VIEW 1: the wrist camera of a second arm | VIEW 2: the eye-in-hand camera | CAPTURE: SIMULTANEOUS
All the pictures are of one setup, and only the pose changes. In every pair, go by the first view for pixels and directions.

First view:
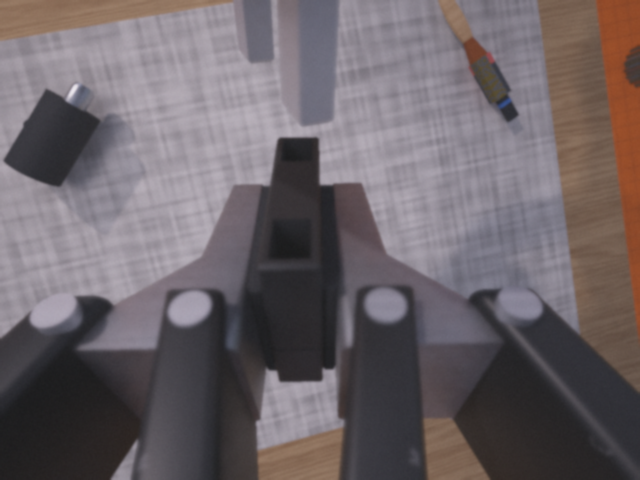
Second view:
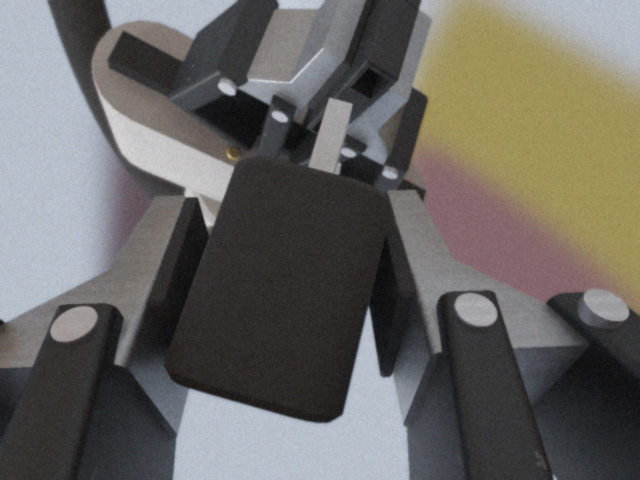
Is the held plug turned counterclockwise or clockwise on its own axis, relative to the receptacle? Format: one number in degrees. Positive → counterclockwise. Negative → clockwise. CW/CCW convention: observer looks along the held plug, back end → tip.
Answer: 22
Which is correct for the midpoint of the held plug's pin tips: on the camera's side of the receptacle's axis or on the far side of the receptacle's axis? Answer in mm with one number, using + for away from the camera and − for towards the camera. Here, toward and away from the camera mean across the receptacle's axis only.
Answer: 6.8
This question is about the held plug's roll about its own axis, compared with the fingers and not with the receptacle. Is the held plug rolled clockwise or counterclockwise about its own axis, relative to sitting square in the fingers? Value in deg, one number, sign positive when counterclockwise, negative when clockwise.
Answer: -1
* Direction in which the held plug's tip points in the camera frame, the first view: [-0.03, 0.73, 0.68]

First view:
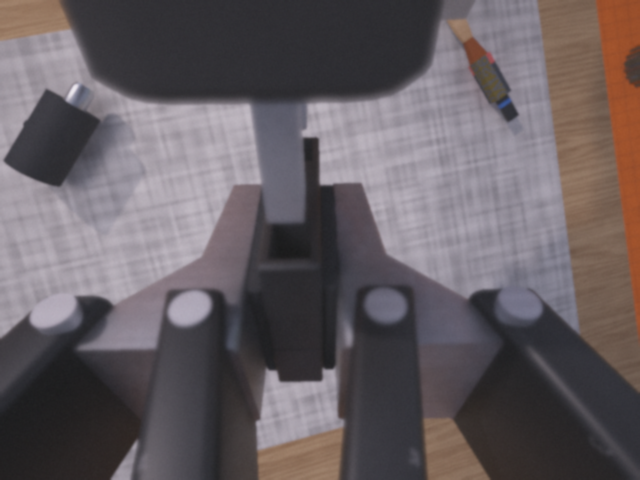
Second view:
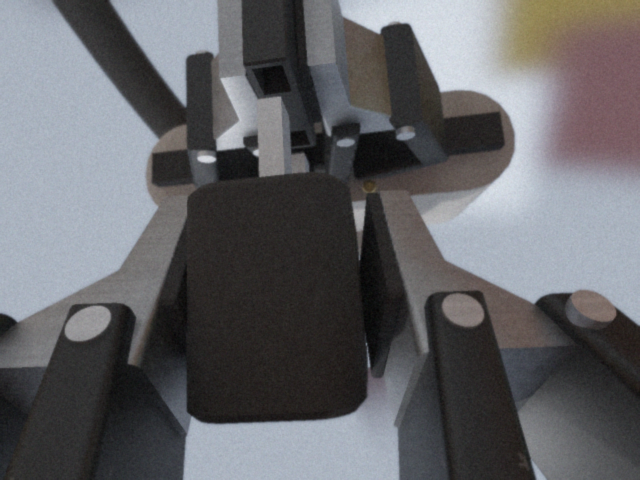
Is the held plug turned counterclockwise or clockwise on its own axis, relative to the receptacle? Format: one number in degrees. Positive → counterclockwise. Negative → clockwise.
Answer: 0
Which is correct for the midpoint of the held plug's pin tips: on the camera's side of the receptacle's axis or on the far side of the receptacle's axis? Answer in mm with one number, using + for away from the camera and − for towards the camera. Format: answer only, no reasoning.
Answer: 0.0
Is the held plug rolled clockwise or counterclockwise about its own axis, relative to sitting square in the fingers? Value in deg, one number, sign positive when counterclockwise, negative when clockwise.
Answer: 9
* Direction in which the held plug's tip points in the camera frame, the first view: [0.01, 0.73, 0.69]
